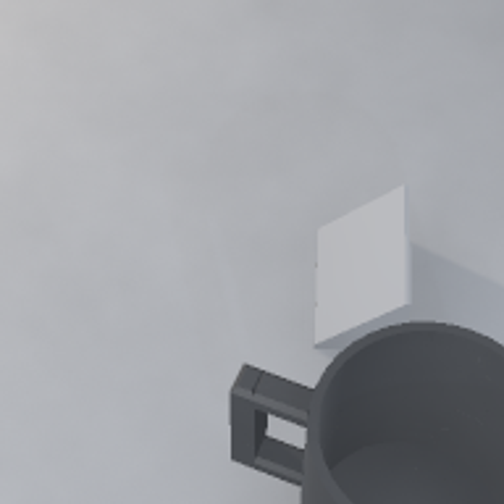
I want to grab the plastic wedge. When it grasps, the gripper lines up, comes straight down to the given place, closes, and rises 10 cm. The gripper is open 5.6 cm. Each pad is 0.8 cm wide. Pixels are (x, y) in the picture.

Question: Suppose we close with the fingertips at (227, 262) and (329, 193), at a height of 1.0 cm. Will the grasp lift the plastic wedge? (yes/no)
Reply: no
